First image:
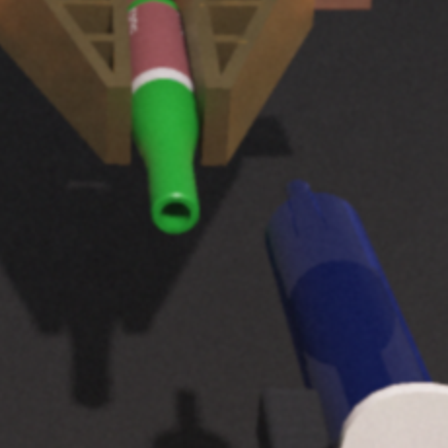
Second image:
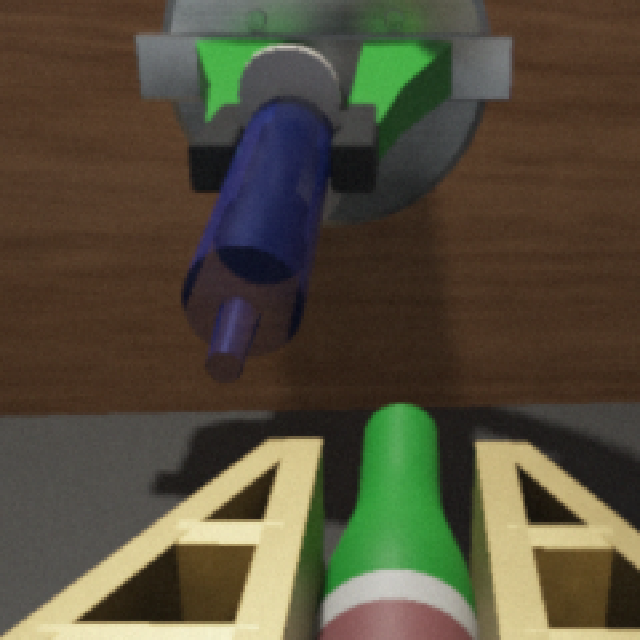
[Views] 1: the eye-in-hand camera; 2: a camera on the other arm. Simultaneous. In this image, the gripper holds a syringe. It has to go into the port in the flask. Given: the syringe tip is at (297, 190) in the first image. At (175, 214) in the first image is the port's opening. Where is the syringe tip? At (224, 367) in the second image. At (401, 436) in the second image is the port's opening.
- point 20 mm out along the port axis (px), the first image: (183, 278)
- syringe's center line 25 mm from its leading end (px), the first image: (321, 257)
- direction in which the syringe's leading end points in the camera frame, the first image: [0.03, -0.32, 0.95]
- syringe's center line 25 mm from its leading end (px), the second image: (249, 280)
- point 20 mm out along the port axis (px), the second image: (403, 372)
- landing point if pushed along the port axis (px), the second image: (220, 377)
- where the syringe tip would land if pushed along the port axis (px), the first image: (294, 181)

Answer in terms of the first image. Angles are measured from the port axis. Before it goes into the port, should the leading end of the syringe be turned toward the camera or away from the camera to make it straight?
toward

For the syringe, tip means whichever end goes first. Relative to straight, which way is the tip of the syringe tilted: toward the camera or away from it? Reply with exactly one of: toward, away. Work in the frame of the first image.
away

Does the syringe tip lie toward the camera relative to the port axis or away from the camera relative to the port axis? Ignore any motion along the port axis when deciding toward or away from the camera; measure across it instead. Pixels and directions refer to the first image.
toward

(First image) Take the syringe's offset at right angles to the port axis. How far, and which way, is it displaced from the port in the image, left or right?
22.5 mm right

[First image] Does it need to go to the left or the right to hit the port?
left

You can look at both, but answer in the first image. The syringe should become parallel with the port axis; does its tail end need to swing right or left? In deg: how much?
left, 1.2°
